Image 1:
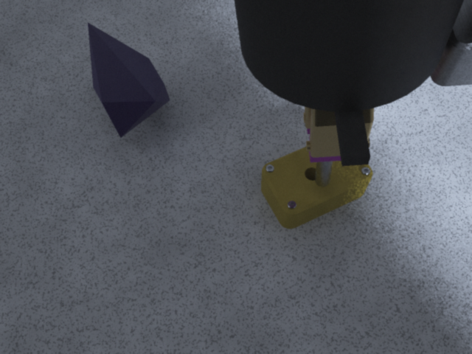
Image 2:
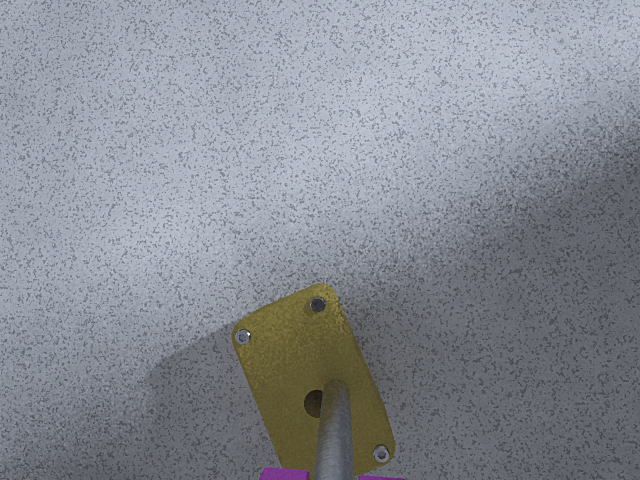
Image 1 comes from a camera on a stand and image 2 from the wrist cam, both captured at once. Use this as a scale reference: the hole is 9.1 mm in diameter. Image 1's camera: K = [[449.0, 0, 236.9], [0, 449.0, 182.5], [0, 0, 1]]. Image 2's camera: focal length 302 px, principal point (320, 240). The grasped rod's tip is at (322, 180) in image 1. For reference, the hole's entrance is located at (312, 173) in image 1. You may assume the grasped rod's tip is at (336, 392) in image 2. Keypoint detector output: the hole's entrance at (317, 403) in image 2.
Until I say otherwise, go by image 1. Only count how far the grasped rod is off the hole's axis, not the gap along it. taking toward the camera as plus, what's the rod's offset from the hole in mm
+4.0 mm
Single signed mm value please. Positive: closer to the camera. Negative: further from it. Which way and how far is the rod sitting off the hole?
4.0
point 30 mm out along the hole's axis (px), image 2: (307, 467)
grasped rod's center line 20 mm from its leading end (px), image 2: (335, 434)
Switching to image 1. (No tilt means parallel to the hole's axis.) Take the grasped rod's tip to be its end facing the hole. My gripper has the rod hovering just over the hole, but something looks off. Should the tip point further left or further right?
Further left.
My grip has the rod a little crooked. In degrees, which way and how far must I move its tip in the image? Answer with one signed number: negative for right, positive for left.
5°
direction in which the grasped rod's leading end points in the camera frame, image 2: [0.07, -0.04, 1.00]
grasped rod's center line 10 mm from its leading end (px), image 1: (323, 172)
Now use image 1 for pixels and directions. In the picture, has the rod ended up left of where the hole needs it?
No
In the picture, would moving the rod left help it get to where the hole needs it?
Yes
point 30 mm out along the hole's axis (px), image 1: (319, 146)
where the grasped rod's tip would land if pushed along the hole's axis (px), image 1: (321, 182)
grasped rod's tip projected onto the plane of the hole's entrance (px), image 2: (336, 388)
